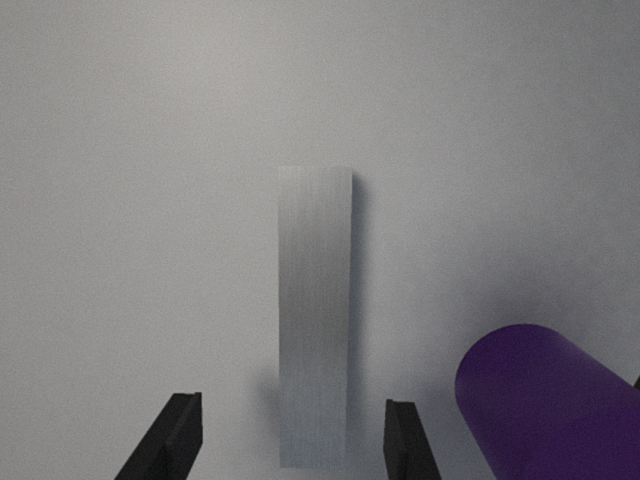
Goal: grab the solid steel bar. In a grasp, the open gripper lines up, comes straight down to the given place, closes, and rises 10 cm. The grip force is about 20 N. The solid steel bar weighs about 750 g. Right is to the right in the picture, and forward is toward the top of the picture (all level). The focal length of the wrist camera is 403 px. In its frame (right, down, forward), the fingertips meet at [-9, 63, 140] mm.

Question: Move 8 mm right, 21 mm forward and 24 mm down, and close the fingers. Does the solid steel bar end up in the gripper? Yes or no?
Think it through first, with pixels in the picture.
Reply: Open fingertips: [239, 332] and [398, 337]
Their height above the table: 33 mm
Way in: clear.
Between the pads: nothing. They close 7 mm short of it.
Answer: No
